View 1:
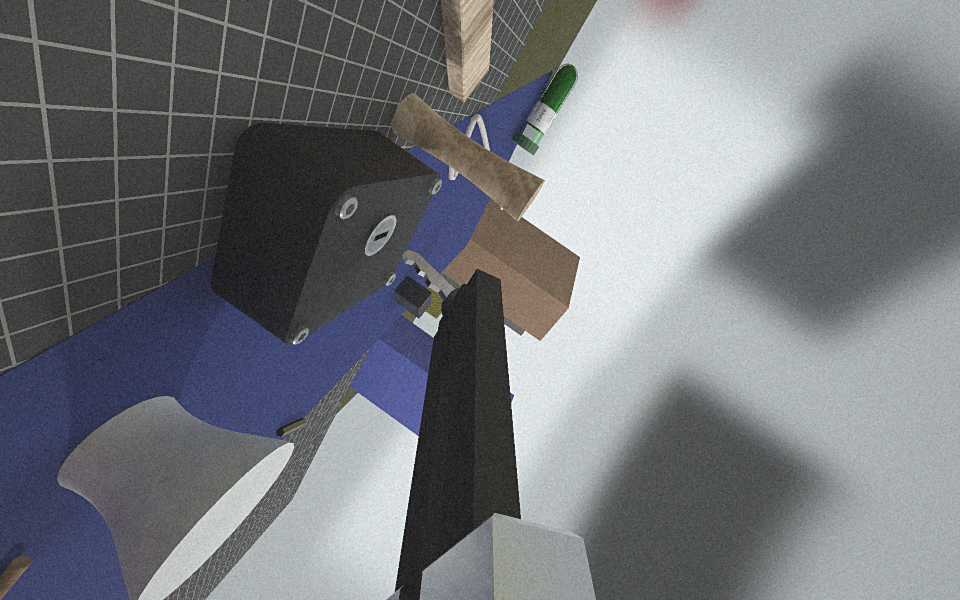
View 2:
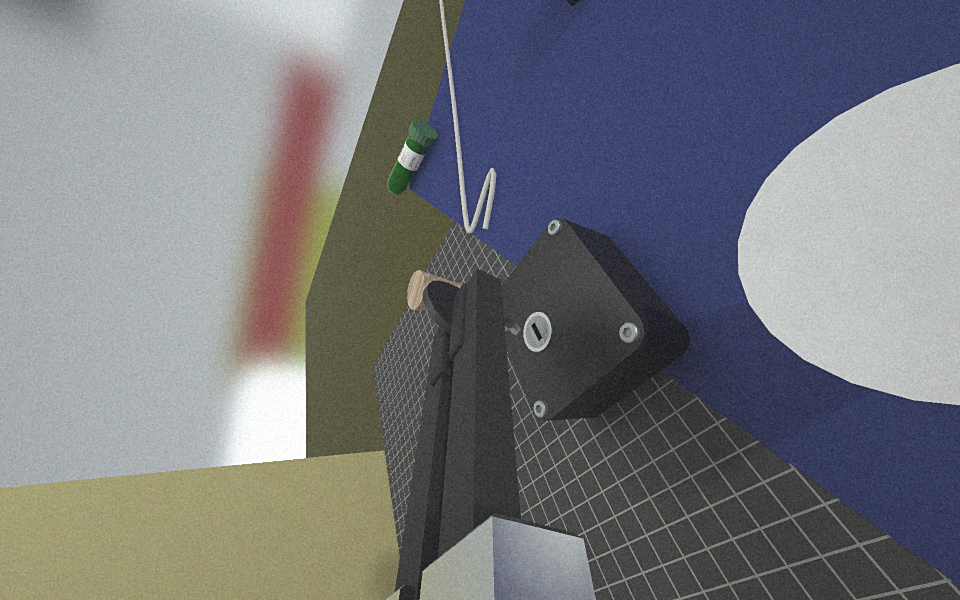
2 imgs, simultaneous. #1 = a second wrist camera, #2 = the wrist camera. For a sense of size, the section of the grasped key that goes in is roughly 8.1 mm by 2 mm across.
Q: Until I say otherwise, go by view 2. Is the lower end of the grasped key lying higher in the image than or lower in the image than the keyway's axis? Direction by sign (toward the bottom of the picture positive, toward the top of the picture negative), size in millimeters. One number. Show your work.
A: Tip at (518, 329), keyway at (536, 331)
Gap along the axis ≈ 10.5 mm
Pushed straight in, it lands at (536, 331)
Its miss has a component of 0.2 px toward the top of the picture
Scale that way ≈ 2.32 px/mm
Offset = 0.2 / 2.32 = 0.1 mm
Answer: -0.1

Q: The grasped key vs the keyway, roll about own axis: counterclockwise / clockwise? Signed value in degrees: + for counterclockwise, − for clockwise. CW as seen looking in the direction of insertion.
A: 3

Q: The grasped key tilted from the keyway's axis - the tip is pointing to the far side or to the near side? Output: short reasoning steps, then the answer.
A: Tip at (518, 329)
30 mm back along its center line: (464, 312)
If it were straight, that would be at (456, 321)
The difference has a component of 5.6 px to the near side
At about 1.42 px/mm, that's 5.6 / 1.42 = 3.9 mm
Its rear end leans asin(3.9 / 30) = 7° that way, so its tip points to the far side
Answer: Far side

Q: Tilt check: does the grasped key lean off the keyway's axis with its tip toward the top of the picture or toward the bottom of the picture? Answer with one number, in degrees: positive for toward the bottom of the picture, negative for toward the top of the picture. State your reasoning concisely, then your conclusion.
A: Tip at (518, 329)
30 mm back along its center line: (464, 312)
If it were straight, that would be at (456, 321)
The difference has a component of 9.7 px toward the top of the picture
At about 2.74 px/mm, that's 9.7 / 2.74 = 3.5 mm
Its rear end leans asin(3.5 / 30) = 7° that way, so its tip points toward the bottom of the picture
Answer: 7
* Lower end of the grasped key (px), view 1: (405, 252)
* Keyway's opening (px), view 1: (381, 235)
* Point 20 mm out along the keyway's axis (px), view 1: (426, 268)
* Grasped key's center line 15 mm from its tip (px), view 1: (435, 282)
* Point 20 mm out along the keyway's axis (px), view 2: (500, 327)
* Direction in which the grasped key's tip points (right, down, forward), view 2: [0.72, 0.25, 0.65]
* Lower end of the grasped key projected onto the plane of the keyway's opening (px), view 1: (381, 235)
